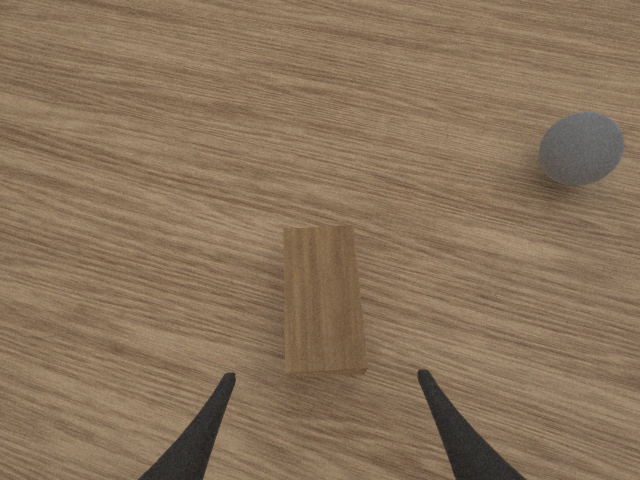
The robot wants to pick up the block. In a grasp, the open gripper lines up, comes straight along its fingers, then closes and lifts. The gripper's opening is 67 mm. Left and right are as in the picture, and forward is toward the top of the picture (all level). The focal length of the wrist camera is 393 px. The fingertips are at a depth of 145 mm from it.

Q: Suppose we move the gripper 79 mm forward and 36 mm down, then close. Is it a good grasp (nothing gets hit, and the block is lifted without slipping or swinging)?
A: No.

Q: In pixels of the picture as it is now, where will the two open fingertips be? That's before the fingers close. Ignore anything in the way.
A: (263, 234) and (387, 231)
